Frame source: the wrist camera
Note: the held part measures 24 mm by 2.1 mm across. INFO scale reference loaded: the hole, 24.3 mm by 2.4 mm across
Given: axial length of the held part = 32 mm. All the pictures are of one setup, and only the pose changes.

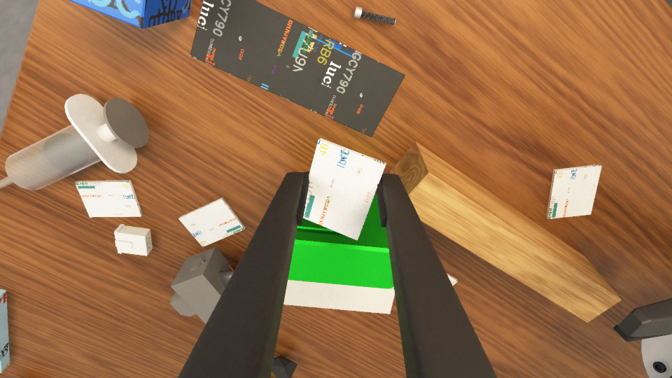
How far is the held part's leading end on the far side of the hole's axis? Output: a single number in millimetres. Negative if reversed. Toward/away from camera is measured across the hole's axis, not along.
-15.3

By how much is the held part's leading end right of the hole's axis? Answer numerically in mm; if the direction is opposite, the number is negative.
4.0

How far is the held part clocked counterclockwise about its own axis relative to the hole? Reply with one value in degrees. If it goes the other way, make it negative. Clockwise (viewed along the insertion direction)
-16.5

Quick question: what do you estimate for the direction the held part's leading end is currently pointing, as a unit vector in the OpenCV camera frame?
[-0.26, 0.84, 0.48]

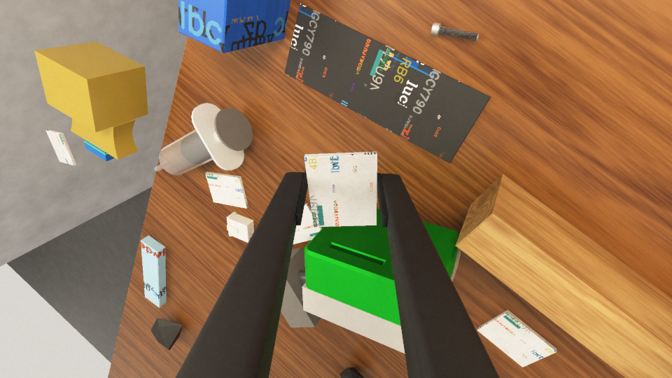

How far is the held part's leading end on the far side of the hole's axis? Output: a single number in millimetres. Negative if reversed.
-4.7

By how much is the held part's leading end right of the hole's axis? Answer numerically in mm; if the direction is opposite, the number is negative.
-4.8

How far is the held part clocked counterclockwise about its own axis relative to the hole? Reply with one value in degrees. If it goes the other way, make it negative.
25.9

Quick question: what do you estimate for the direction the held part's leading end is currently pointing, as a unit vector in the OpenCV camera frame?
[0.06, 0.78, 0.62]

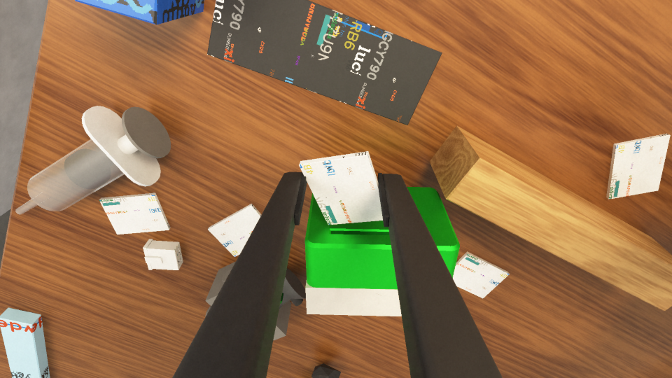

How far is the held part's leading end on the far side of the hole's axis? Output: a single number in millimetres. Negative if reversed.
1.3

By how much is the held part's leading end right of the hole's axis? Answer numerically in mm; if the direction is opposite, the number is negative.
-1.8

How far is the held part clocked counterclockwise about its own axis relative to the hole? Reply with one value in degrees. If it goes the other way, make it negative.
-9.6

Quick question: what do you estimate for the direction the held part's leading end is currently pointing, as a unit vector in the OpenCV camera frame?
[0.30, 0.70, 0.65]

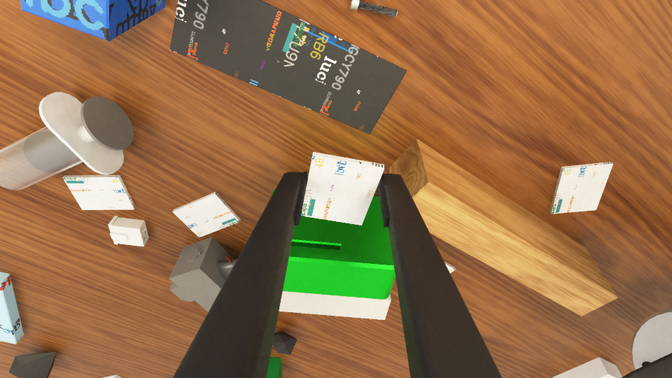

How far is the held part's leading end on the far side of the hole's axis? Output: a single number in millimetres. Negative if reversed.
0.0

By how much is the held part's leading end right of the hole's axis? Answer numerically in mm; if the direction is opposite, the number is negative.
7.1

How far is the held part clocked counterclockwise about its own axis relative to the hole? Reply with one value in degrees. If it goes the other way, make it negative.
0.0

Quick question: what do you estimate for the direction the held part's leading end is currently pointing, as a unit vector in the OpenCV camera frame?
[-0.19, 0.66, 0.73]
